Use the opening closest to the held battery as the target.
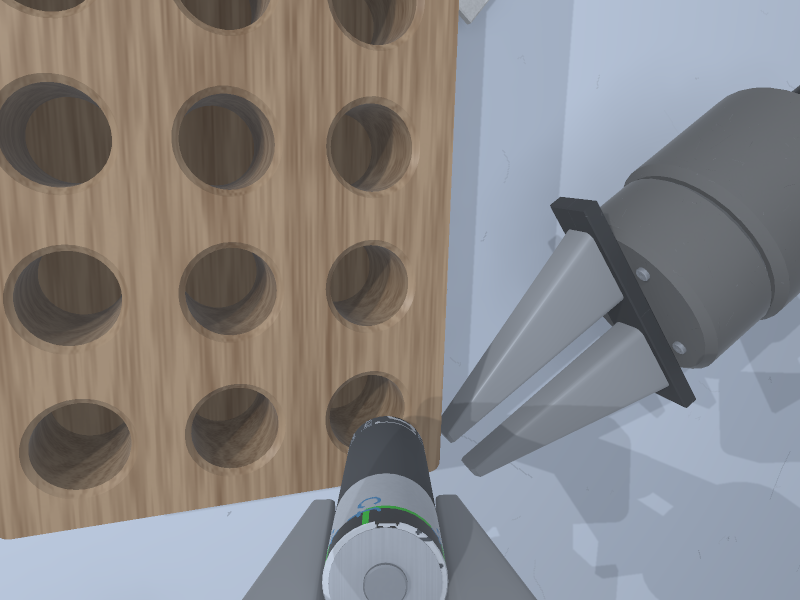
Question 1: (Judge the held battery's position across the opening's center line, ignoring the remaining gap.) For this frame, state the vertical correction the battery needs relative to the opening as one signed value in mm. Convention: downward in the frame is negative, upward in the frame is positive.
+7.0 mm

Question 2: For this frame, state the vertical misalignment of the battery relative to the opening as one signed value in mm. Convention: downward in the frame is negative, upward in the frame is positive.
-7.0 mm

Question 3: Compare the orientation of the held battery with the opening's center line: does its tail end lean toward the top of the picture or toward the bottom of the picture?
Up

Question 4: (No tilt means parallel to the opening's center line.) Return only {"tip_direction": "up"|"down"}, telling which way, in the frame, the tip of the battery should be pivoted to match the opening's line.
{"tip_direction": "up"}

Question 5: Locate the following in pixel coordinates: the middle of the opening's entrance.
(369, 414)

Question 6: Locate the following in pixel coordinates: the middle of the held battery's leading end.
(386, 452)

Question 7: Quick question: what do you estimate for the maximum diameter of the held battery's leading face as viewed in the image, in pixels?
76 px

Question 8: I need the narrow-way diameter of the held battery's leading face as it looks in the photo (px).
74 px

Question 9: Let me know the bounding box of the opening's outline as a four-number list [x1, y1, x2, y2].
[331, 376, 406, 452]

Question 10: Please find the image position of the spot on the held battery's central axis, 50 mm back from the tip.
(385, 531)

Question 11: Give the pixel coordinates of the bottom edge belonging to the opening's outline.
(370, 451)

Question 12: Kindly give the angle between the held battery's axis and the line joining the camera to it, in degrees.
17°

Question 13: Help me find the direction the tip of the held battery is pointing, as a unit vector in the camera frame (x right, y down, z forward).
[-0.02, -0.07, 1.00]

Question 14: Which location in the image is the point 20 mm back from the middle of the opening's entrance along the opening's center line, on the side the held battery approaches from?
(394, 442)

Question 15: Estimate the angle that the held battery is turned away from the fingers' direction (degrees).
13°

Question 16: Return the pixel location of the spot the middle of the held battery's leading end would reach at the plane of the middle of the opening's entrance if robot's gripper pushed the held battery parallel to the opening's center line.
(373, 436)
